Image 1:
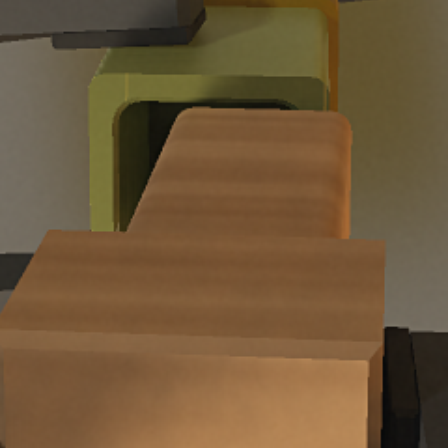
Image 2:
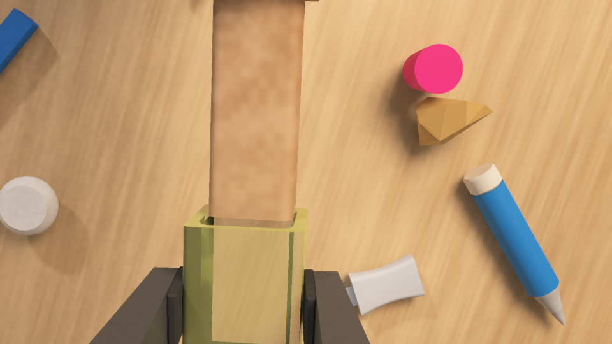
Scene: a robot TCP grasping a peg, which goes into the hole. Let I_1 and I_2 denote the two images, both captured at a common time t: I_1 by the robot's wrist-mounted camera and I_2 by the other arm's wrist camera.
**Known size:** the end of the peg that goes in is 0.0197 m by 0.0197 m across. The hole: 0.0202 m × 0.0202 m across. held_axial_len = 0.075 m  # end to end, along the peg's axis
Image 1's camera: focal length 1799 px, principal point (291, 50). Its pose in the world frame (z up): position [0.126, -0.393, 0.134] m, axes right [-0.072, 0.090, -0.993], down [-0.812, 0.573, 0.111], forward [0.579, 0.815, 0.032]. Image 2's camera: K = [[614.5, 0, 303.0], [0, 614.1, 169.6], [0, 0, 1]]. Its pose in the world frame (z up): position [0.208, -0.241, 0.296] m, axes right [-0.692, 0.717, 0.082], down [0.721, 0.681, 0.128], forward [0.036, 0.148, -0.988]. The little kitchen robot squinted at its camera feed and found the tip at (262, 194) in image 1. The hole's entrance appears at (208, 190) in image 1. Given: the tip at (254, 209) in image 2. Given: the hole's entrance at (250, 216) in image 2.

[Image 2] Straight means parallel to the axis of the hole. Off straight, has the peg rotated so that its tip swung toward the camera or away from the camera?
Away from the camera
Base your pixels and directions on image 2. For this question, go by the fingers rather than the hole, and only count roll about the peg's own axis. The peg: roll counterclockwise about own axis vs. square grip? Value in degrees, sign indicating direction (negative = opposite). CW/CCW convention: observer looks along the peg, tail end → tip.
0
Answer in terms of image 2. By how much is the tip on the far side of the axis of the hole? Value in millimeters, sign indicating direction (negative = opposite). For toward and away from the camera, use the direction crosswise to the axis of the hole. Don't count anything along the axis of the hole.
6
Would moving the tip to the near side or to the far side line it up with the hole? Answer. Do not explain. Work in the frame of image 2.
Near side
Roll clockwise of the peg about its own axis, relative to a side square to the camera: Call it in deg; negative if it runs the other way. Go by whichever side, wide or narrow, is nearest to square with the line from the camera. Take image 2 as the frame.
7
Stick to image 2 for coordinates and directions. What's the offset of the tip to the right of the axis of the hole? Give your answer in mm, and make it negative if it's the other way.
1
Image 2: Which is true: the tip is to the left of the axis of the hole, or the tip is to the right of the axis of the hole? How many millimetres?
Right, 1 mm
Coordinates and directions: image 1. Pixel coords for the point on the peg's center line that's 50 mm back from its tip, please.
(218, 378)
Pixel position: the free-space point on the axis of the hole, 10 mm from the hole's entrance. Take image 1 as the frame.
(202, 219)
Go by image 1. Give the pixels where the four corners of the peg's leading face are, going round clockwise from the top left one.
(174, 106), (352, 111), (348, 280), (174, 274)
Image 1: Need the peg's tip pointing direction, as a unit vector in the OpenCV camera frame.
[0.06, -0.23, 0.97]
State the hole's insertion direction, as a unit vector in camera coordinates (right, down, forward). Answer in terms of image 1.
[0.02, -0.23, 0.97]
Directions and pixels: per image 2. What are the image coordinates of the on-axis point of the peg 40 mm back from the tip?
(259, 44)
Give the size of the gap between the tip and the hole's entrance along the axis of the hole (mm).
1 mm
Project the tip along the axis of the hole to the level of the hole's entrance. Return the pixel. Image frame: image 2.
(254, 211)
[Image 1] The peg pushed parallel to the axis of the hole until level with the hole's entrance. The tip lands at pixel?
(262, 192)
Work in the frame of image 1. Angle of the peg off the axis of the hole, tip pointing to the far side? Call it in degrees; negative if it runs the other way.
-1
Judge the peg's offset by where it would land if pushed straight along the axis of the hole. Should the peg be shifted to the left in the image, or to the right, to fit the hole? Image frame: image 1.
It should be shifted to the left.
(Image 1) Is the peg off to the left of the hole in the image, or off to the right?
It's off to the right.
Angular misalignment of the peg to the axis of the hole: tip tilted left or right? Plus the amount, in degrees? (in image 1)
Right, 2 degrees
